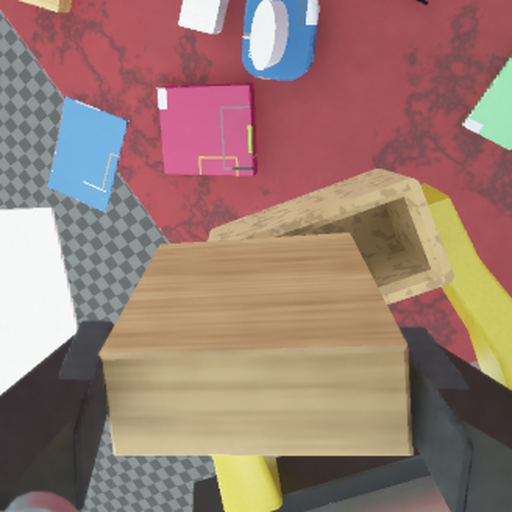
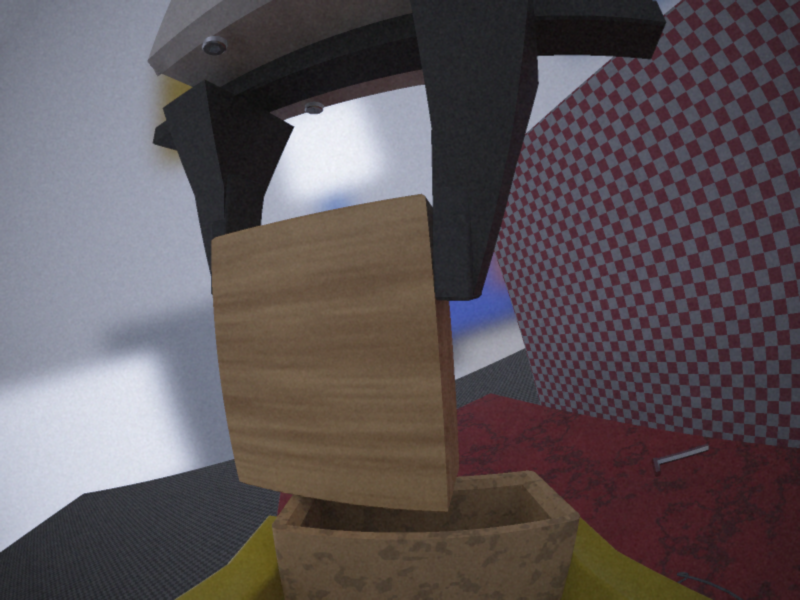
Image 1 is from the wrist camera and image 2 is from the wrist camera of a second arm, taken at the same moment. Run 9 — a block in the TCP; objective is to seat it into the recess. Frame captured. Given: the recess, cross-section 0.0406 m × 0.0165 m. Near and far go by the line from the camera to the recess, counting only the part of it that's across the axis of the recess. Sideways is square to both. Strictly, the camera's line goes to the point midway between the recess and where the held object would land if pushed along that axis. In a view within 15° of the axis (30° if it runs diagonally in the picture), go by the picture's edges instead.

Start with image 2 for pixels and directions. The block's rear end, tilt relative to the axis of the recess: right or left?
Left
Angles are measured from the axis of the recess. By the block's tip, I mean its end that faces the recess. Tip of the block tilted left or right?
Right
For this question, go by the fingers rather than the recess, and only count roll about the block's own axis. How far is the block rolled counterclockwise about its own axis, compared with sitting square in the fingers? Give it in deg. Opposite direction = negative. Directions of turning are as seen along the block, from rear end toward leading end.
6.4
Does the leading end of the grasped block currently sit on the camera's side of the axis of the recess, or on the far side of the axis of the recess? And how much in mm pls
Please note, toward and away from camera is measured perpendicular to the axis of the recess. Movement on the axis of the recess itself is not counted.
5.1 mm to the far side
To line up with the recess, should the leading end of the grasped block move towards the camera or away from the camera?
Towards
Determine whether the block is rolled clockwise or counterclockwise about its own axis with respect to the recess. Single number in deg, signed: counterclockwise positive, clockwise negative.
-15.6
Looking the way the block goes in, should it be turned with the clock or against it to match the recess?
Against it
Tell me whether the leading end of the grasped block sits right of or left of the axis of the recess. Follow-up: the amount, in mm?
14.0 mm left
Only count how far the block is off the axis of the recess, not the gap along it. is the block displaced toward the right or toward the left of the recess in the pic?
toward the left
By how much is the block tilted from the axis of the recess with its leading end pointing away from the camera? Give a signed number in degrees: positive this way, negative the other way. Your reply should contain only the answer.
4.9
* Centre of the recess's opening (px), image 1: (326, 267)
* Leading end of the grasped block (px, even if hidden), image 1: (255, 272)
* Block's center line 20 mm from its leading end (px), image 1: (254, 314)
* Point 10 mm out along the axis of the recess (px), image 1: (334, 280)
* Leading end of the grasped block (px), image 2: (347, 482)
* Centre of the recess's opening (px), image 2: (426, 503)
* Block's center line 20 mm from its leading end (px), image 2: (333, 379)
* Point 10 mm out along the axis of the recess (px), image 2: (427, 451)
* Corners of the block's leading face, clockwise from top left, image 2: (244, 483), (282, 457), (456, 470), (444, 512)
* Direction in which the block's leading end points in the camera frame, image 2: [0.08, 1.00, -0.02]
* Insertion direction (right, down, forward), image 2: [0.00, 0.99, -0.11]
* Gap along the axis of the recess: 1.9 mm
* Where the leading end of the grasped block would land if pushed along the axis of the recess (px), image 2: (347, 491)
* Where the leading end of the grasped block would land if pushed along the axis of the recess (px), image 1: (255, 269)
